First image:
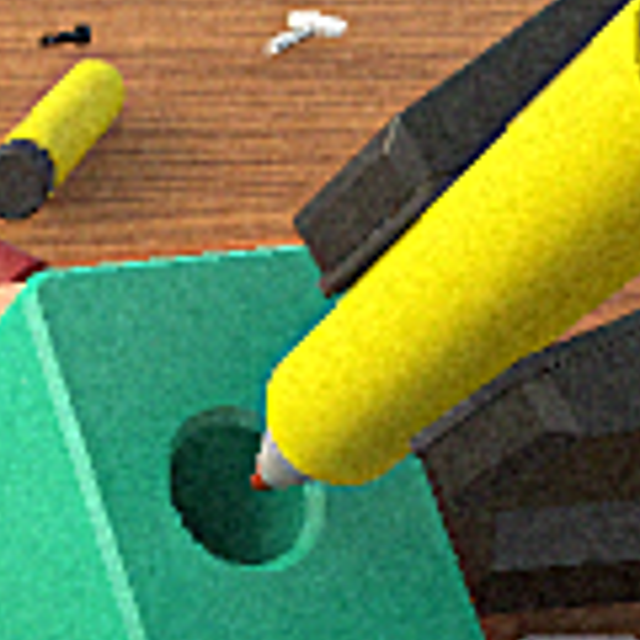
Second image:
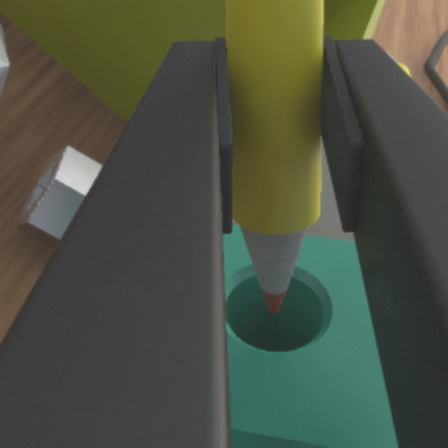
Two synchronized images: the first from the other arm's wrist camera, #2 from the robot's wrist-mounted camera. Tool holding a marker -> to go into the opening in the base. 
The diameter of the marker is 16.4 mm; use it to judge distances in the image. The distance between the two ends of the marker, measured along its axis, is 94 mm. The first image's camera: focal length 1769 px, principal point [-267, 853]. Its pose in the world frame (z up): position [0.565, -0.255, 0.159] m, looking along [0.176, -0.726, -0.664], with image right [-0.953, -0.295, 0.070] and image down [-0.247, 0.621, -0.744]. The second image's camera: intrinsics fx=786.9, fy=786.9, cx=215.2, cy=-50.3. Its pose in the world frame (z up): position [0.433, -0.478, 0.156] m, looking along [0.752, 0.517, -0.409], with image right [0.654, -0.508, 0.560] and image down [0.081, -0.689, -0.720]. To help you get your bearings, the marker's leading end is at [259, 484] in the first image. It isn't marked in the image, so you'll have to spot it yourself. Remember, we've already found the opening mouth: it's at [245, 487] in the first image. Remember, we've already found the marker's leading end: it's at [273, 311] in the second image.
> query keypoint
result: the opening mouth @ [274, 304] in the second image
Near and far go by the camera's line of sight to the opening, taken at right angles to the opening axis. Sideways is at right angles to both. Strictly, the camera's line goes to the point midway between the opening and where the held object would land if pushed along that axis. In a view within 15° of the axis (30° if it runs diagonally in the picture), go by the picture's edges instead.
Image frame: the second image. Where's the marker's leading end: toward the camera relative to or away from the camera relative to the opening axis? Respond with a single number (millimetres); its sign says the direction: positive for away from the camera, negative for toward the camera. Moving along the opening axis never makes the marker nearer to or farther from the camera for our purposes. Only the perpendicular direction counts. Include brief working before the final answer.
The second image: leading end at [273, 311], opening at [274, 304]
The first image: leading end at [259, 484], opening at [245, 487]
Let g be the gap along the axis, d the offset away from the second image's camera, and s the offset to the right in the second image
s ≈ -0.1 mm
In the second image it looks -1.1 mm out along the axis: 0.7 g + 0.72 d = -1.1
In the first image it looks 1.5 mm out along the axis: 0.65 g - 0.71 d + 0.26 s = 1.5
Solving: g = 0.3 mm, d = -1.8 mm
Final answer: -1.8

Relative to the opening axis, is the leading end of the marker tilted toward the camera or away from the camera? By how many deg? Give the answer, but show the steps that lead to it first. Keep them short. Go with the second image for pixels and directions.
Leading end at [273, 311]
50 mm back along its center line: [274, 51]
If it were straight, that would be at [282, 73]
The difference has a component of 25.6 px away from the camera
At about 3.05 px/mm, that's 25.6 / 3.05 = 8.4 mm
Its rear end leans asin(8.4 / 50) = 10° that way, so its leading end points toward the camera
Final answer: Toward, 10°

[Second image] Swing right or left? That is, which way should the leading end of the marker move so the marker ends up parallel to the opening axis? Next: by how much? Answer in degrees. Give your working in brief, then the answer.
Leading end at [273, 311]
50 mm back along its center line: [274, 51]
If it were straight, that would be at [282, 73]
The difference has a component of 9.0 px left
At about 6.09 px/mm, that's 9.0 / 6.09 = 1.5 mm
Its rear end leans asin(1.5 / 50) = 2° that way, so its leading end points right
Final answer: Left, 2°
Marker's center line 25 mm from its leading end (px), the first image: [357, 396]
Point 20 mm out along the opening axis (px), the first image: [344, 407]
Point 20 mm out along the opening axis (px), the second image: [277, 218]
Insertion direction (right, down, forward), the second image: [0.00, 0.93, 0.37]
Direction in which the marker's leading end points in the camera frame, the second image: [0.01, 0.98, 0.21]
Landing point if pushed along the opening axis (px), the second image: [273, 312]
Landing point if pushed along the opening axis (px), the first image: [258, 485]
